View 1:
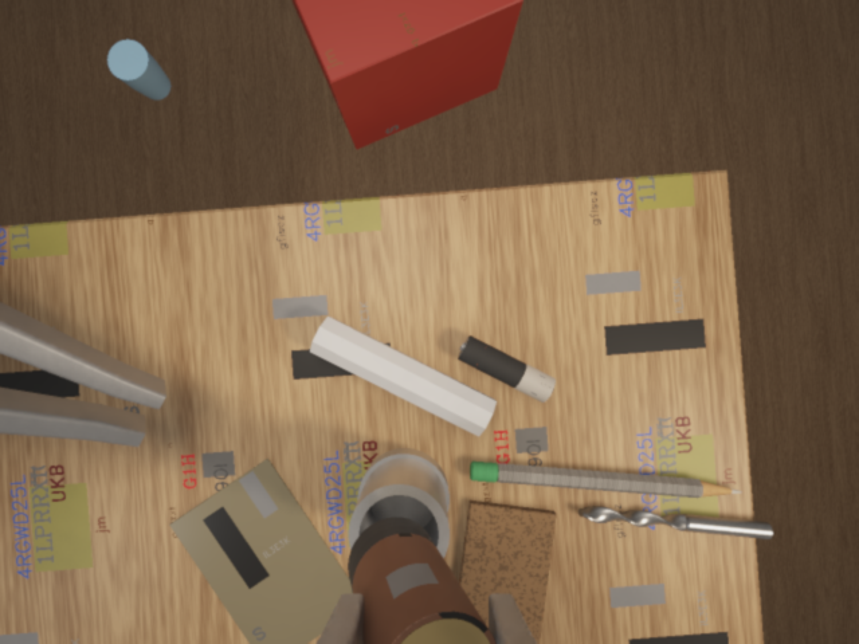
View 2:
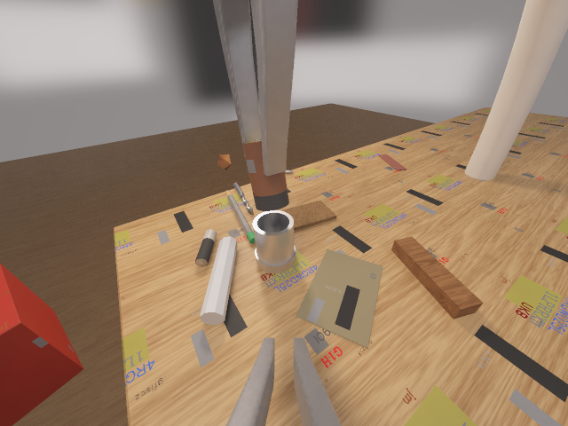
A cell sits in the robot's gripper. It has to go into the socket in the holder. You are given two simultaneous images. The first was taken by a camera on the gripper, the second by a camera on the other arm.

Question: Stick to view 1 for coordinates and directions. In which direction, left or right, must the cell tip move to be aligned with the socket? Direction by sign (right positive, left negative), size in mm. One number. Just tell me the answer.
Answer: 1.4
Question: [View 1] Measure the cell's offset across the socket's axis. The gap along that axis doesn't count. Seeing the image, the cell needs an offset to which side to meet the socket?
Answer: The right
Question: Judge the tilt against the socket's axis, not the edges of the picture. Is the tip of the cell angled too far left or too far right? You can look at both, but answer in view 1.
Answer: Too far left
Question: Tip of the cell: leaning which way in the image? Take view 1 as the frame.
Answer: Left
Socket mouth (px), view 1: [398, 534]
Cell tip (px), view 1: [391, 560]
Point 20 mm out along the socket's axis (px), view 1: [395, 557]
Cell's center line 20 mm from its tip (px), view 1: [403, 589]
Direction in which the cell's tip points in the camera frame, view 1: [-0.27, -0.02, 0.96]
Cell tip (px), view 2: [272, 205]
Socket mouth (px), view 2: [273, 222]
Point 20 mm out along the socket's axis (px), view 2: [272, 206]
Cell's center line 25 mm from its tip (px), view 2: [268, 180]
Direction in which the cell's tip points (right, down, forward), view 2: [0.15, 0.92, 0.36]
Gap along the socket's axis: 22.1 mm
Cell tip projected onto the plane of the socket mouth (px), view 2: [273, 222]
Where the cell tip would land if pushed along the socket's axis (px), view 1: [395, 534]
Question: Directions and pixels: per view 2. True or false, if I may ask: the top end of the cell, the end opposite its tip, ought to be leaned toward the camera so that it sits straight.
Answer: True
